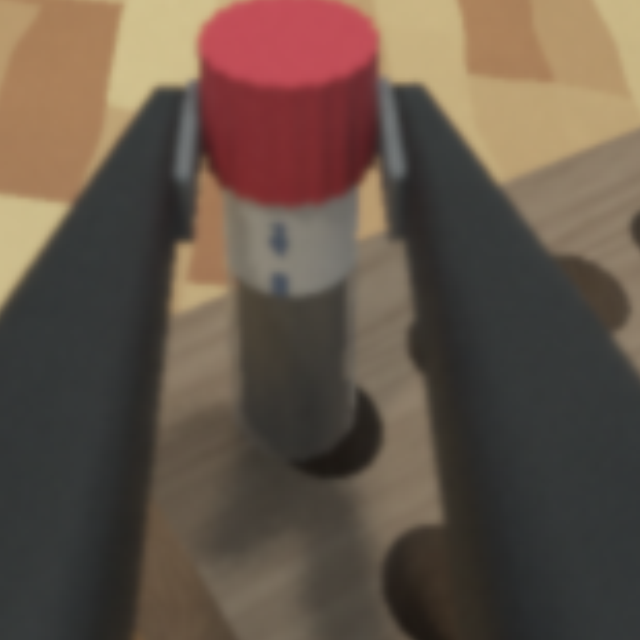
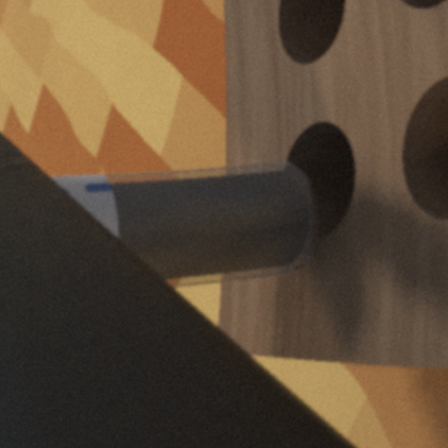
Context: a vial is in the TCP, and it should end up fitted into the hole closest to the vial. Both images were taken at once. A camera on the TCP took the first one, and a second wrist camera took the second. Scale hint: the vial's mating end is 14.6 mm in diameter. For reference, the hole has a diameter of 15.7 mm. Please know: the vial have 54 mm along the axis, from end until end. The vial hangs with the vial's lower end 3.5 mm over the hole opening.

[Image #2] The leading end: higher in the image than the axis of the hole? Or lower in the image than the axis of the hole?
lower

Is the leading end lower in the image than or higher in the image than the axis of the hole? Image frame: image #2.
lower

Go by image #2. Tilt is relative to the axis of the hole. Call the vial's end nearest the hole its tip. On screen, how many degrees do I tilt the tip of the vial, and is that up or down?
8.2°, down

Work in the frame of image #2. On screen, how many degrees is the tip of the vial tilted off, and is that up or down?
8.2°, up

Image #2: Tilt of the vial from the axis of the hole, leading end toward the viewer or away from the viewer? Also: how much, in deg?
toward, 8.7 deg

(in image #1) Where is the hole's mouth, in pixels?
(323, 421)

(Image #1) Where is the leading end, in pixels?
(293, 414)

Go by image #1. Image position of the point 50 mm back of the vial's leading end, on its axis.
(288, 65)

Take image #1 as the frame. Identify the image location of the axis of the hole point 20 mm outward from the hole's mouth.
(357, 313)

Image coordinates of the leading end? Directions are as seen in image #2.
(292, 216)

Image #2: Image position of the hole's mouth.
(316, 180)

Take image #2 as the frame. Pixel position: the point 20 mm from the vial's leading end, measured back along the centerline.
(150, 230)

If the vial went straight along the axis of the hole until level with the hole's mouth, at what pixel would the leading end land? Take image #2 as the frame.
(313, 217)

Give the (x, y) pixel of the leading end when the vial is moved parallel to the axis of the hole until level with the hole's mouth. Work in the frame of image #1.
(288, 432)
